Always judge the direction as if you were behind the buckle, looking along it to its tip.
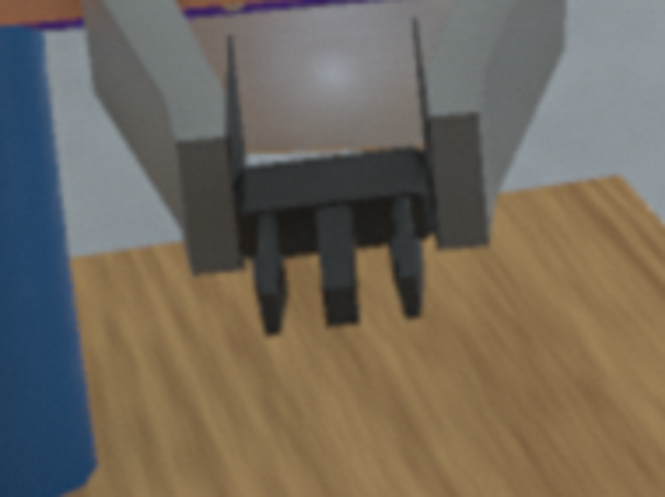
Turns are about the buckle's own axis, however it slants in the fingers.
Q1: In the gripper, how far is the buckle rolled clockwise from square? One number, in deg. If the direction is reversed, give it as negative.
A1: 1
